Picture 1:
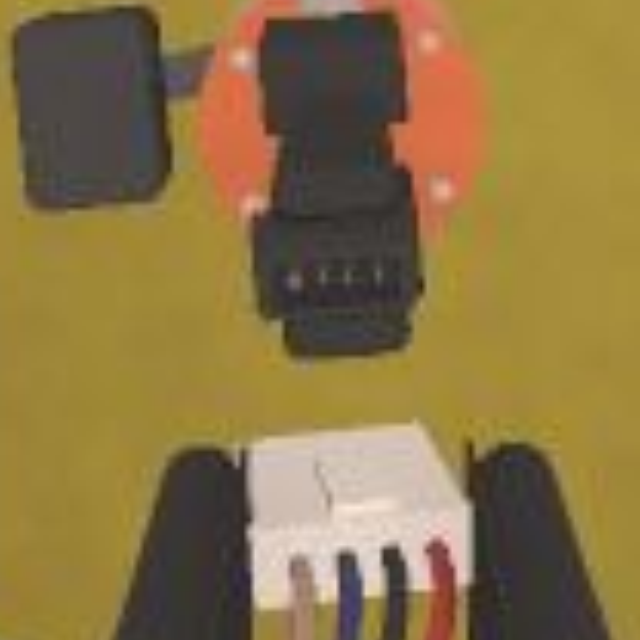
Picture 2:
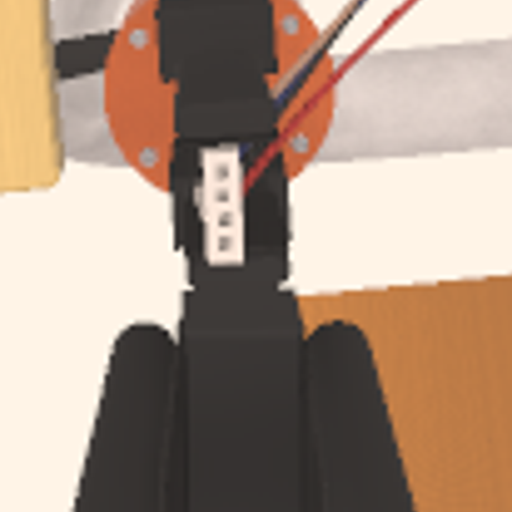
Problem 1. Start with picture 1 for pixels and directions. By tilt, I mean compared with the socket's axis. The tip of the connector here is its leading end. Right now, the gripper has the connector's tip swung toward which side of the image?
Left
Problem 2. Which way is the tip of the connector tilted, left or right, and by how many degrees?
Left, 9 degrees
